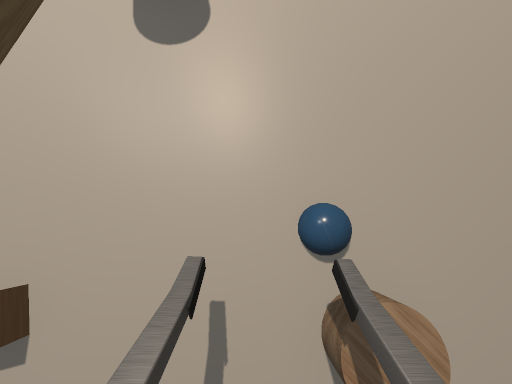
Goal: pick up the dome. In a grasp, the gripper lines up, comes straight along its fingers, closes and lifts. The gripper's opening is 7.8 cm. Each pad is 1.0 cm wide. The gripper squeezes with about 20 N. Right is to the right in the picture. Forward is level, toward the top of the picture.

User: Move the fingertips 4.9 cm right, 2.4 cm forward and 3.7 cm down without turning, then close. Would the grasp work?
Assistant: Yes.
